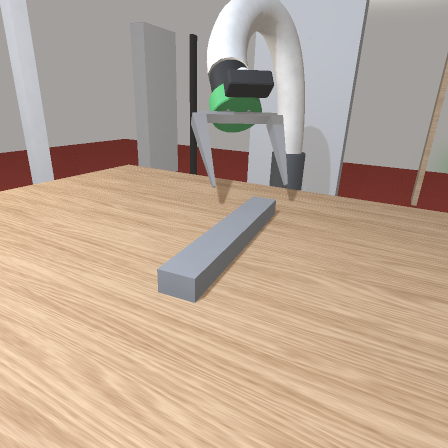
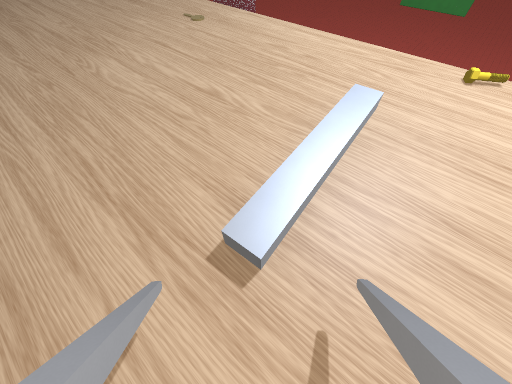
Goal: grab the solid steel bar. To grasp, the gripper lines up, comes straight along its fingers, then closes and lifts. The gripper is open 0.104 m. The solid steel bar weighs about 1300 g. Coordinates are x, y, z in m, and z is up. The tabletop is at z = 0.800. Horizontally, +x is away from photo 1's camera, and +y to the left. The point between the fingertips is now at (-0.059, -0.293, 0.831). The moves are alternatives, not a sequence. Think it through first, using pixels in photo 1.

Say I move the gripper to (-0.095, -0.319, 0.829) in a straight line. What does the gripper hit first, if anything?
Path of the gripper's tip: (250, 185) to (272, 195)
Height above the table: 0.031 m to 0.029 m
Nothing is in the way.
Answer: Nothing

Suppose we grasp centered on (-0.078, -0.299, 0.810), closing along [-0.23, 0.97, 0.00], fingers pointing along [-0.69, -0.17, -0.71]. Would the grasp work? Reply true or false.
Open fingertips: (219, 206) and (289, 203)
Their height above the table: 0.010 m
Way in: clear.
The fingers overlap it by 0.007 m from their tips.
They meet a corner or a slope.
That's too steep for friction to hold.
Answer: false
